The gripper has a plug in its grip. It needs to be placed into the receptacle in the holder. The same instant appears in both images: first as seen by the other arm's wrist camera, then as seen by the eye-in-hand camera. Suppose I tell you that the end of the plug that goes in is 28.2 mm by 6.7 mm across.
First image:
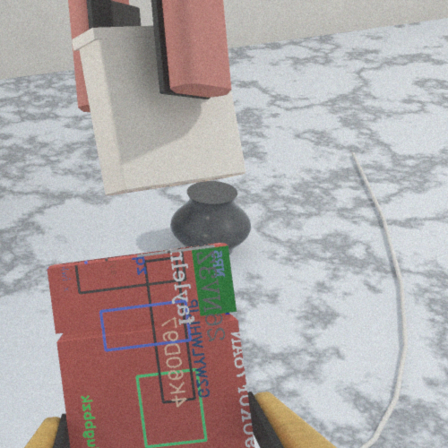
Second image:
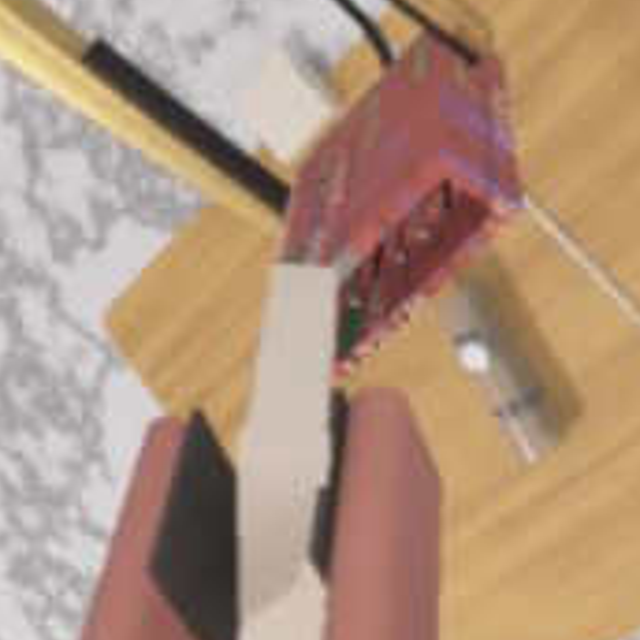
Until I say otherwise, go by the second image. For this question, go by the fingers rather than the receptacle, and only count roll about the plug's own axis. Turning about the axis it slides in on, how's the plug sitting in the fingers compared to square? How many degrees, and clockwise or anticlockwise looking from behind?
21 degrees clockwise
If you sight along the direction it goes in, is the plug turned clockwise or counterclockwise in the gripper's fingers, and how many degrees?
Clockwise, 21 degrees
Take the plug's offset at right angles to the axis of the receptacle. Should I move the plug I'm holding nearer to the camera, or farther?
I should move it nearer.
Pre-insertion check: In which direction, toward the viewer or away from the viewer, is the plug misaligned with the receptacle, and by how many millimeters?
Away from the viewer, 6 mm
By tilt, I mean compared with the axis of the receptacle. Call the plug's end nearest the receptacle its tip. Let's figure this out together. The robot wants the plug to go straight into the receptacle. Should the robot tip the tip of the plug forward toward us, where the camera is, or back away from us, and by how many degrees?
Forward toward us, 2 degrees.
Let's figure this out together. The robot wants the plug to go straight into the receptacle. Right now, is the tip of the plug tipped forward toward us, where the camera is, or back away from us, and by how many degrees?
Back away from us, 2 degrees.
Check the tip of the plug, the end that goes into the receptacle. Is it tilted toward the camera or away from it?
Away from it
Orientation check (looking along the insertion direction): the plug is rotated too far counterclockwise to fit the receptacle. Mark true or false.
True
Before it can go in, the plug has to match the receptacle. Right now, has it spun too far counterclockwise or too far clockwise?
counterclockwise
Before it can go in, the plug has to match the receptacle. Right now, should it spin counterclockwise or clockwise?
clockwise
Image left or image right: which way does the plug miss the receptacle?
Image left
